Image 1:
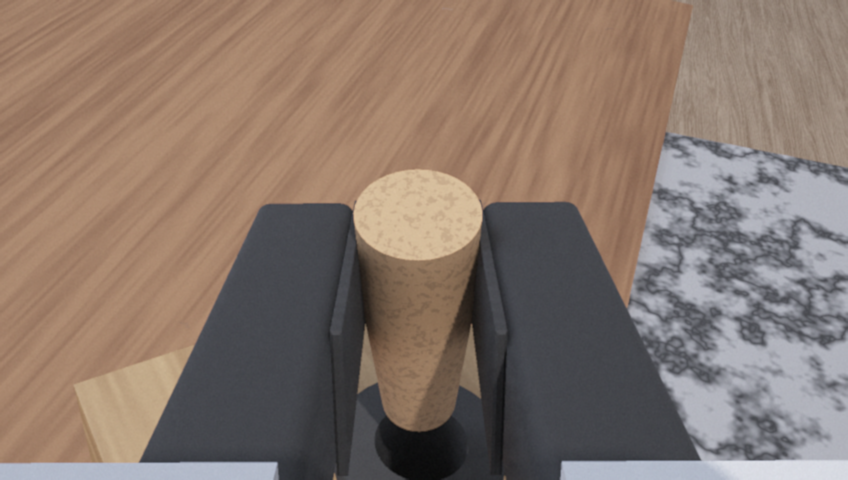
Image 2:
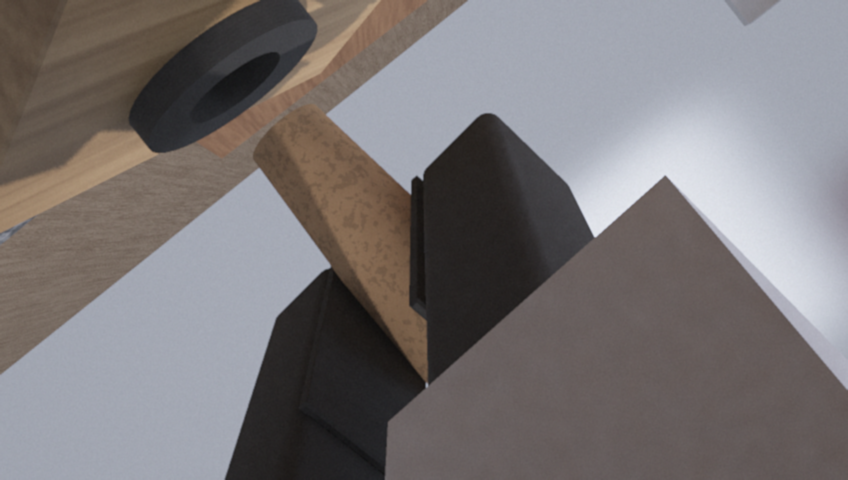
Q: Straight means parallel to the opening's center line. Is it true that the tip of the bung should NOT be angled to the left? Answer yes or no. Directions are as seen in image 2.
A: yes
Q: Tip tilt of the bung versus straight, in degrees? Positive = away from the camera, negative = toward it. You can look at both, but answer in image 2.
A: +8°
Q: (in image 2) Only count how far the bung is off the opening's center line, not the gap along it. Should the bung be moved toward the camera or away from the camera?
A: toward the camera
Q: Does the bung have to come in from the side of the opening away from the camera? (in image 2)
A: Yes
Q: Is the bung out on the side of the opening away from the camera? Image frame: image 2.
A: Yes
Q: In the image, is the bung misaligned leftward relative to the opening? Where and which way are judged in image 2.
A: No
